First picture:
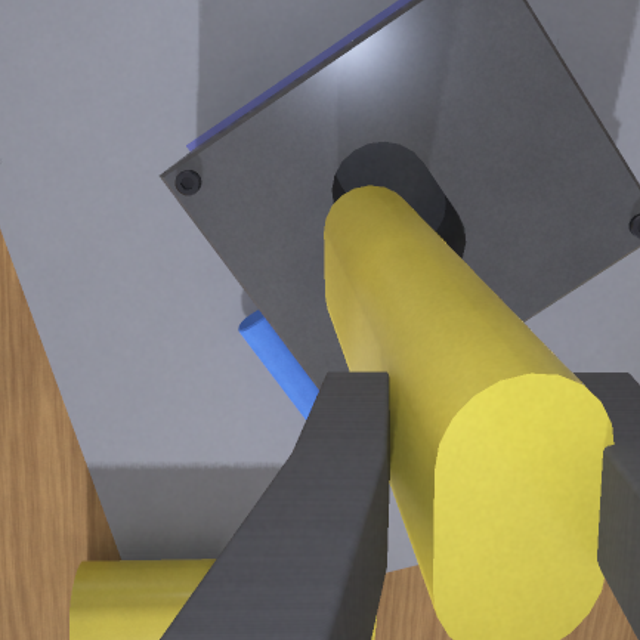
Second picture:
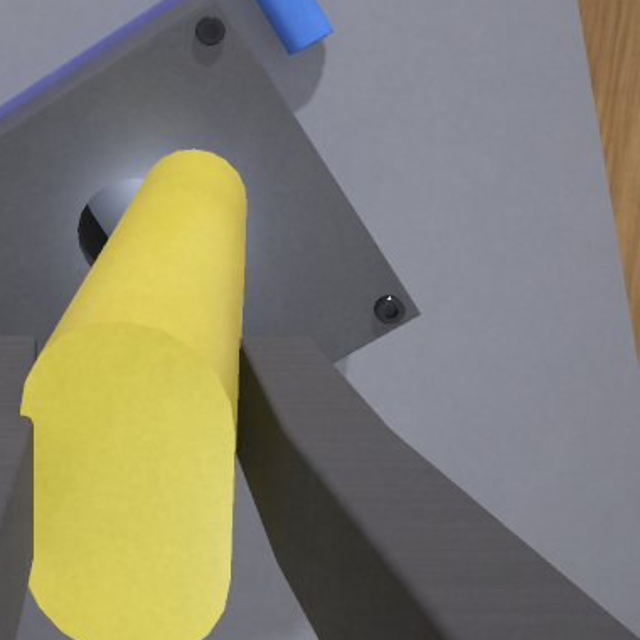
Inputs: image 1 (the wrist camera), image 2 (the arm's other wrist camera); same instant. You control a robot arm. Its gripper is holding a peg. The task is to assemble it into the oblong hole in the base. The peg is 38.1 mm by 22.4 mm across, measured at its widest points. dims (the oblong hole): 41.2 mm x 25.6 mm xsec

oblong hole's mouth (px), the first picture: (399, 216)
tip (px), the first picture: (369, 261)
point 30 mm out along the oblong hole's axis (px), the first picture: (408, 247)
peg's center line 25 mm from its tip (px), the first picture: (390, 296)
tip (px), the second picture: (192, 236)
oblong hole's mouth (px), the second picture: (152, 261)
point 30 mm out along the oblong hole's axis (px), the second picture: (158, 310)
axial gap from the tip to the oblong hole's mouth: 9.4 mm
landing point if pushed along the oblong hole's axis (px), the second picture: (188, 224)
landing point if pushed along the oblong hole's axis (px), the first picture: (368, 250)
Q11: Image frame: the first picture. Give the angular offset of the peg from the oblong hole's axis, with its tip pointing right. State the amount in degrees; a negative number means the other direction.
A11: -9
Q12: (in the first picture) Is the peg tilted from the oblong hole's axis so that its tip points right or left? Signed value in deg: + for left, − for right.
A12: 9
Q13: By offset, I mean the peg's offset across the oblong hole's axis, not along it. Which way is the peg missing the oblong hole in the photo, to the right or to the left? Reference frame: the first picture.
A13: It's missing it to the left.
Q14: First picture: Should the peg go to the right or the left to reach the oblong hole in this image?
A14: The right
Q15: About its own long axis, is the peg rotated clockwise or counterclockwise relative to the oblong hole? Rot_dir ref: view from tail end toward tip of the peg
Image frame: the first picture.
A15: clockwise
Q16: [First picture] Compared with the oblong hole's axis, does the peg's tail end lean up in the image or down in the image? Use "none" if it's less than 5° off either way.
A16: none
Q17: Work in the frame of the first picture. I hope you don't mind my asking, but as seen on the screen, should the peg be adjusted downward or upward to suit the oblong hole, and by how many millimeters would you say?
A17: Upward, 9.0 mm
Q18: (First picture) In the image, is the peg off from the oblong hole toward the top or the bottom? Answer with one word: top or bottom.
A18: bottom
